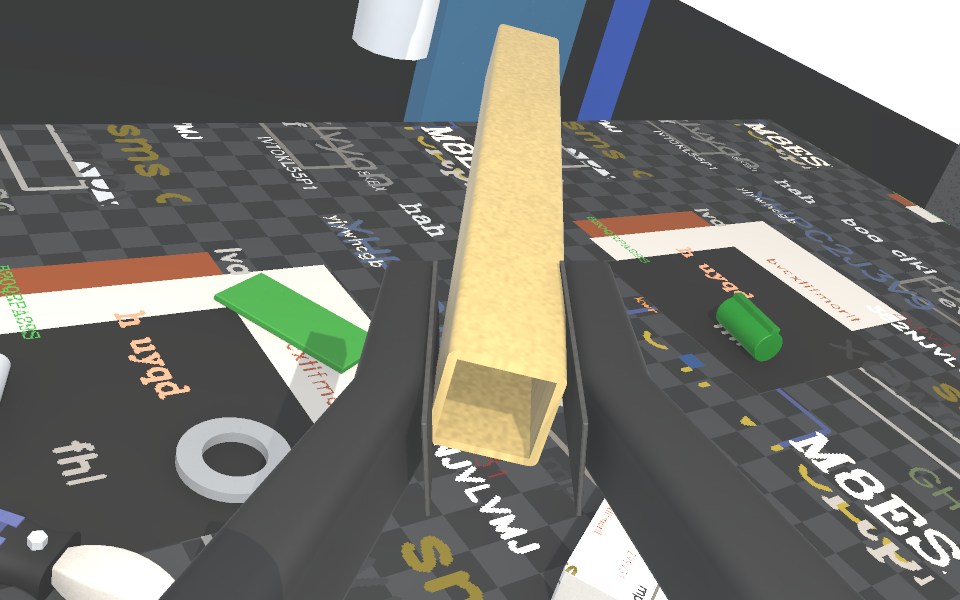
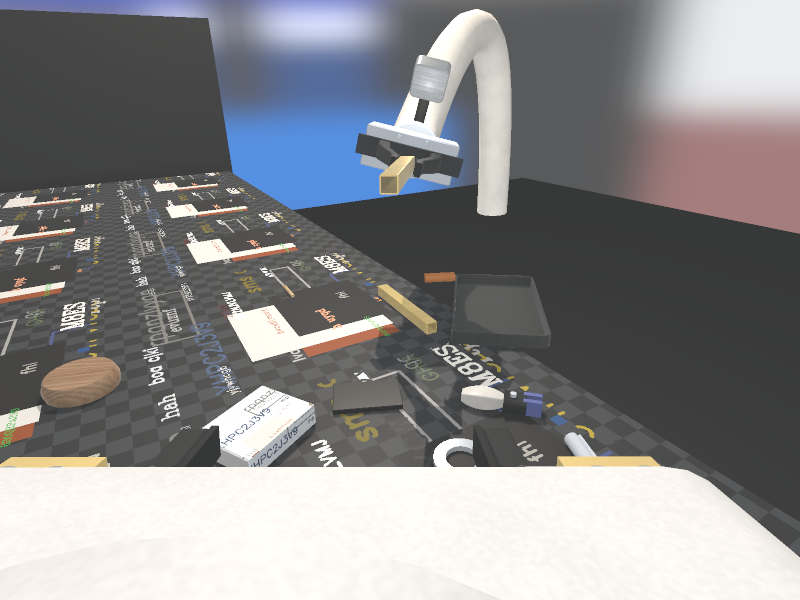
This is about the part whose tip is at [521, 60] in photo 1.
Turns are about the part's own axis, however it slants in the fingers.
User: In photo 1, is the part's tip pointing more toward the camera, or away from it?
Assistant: Away
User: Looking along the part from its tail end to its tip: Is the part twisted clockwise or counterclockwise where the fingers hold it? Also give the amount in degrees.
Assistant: Clockwise, 14°
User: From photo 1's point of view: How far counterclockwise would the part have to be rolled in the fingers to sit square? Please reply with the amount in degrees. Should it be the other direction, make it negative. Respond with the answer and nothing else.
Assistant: 14
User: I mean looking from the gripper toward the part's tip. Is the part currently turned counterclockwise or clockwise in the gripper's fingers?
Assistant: Clockwise
